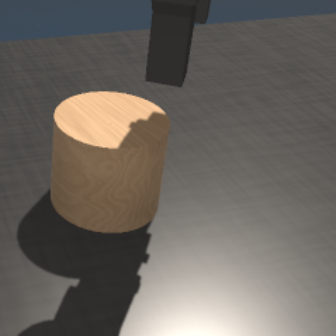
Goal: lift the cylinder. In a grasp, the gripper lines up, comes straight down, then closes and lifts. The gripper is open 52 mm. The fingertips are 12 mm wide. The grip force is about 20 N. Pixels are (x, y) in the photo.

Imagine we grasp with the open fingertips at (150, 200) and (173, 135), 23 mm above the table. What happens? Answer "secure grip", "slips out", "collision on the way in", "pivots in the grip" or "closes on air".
slips out
